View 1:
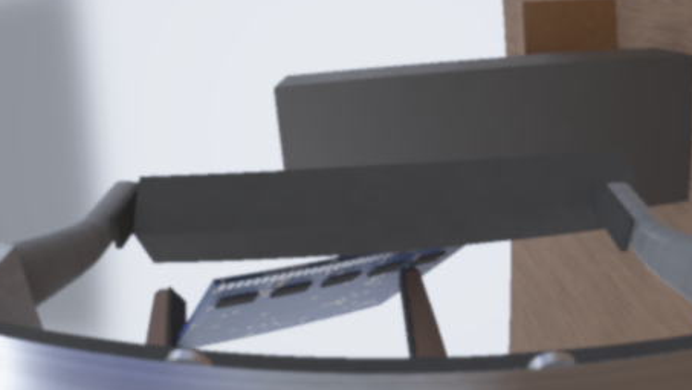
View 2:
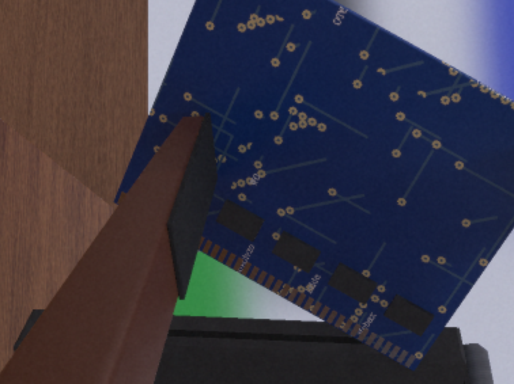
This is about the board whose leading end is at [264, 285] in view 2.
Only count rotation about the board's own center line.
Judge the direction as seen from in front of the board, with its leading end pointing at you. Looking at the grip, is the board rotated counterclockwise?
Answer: yes

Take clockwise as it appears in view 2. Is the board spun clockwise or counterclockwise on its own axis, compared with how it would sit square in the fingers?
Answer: clockwise

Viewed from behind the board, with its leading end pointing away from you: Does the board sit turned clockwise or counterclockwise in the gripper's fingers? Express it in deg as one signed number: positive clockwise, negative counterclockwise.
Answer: 15.4

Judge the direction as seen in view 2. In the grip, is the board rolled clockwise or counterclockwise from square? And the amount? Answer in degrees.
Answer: clockwise, 15.4°

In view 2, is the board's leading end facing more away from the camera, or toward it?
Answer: away
